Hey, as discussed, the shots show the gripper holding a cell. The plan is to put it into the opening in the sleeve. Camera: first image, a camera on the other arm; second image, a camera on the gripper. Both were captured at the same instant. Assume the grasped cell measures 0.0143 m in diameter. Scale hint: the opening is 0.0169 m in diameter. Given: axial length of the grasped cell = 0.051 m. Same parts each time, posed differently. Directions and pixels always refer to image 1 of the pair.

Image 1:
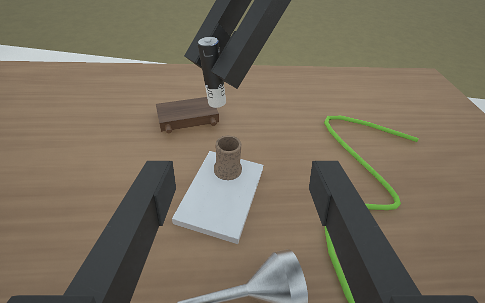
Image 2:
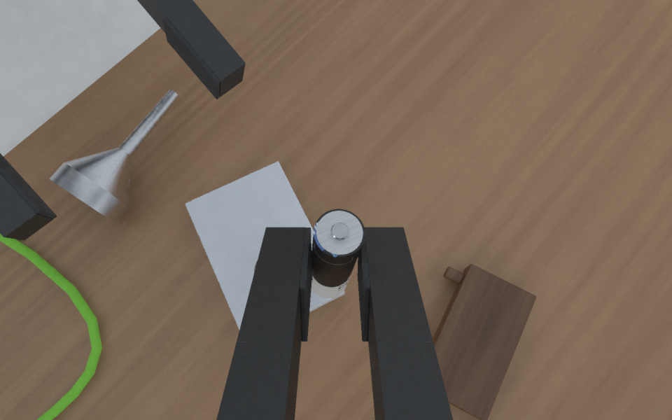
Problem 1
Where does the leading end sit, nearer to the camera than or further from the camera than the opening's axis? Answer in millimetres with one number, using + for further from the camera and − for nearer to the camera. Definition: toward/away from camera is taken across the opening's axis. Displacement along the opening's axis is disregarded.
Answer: 21
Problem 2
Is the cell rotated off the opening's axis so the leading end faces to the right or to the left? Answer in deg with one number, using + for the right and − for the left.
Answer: 7
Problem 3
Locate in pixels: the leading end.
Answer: [217, 102]
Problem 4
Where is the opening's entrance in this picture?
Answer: [228, 143]
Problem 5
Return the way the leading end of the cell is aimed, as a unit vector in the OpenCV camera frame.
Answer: [0.06, 0.70, 0.72]

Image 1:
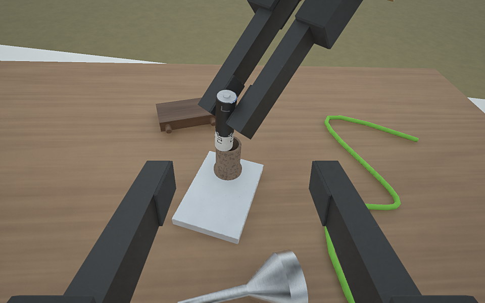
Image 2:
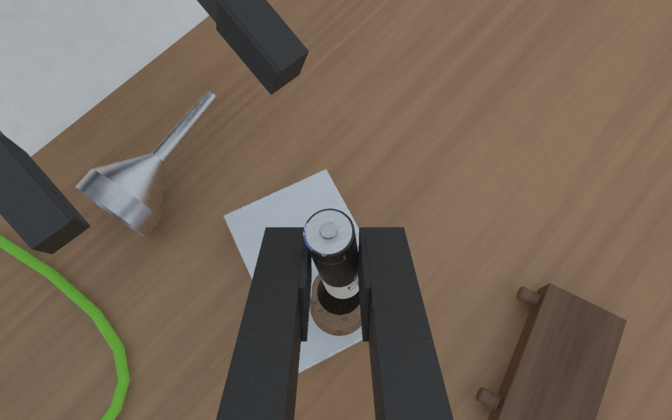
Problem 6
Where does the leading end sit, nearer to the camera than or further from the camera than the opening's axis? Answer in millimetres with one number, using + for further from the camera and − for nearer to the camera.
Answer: -2
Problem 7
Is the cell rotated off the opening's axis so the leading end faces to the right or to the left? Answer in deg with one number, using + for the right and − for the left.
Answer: -2
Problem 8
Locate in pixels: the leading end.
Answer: [223, 144]
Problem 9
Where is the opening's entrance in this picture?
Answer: [228, 143]
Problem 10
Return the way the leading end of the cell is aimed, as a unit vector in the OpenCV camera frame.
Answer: [-0.09, 0.63, 0.77]

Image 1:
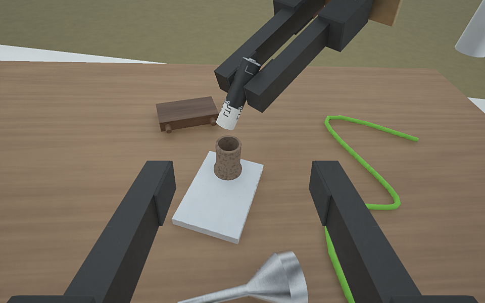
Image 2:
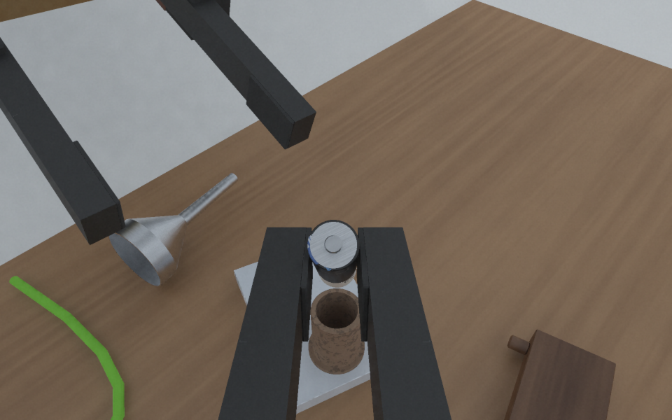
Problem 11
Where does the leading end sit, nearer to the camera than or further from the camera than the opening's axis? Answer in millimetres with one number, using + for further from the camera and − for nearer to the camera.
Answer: -3
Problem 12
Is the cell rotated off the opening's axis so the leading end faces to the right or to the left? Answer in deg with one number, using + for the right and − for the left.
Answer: -21
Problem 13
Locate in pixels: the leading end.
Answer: [224, 125]
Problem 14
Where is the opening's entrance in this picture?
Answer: [228, 143]
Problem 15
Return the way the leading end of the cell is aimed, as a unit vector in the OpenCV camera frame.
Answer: [-0.39, 0.84, 0.36]
